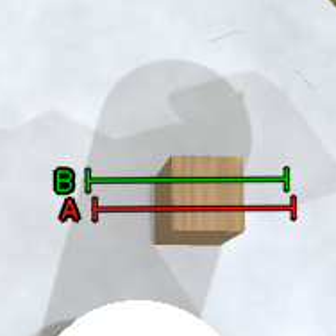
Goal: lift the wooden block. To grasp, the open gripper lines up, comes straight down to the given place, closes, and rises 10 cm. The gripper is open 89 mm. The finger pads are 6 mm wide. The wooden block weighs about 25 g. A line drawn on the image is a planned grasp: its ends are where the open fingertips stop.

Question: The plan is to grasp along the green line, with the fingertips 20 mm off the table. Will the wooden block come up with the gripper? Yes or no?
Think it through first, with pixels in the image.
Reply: Open fingertips: (88, 180) and (286, 179)
Way in: clear.
The fingers overlap it by 23 mm from their tips.
Width at the pads: 29 mm
Once gripped, the pads press on it head-on.
Weight: about 25 g
Center of mass: (196, 202), 11 mm horizontally from the middle of where it's gripped
The pads can hold that.
Answer: Yes
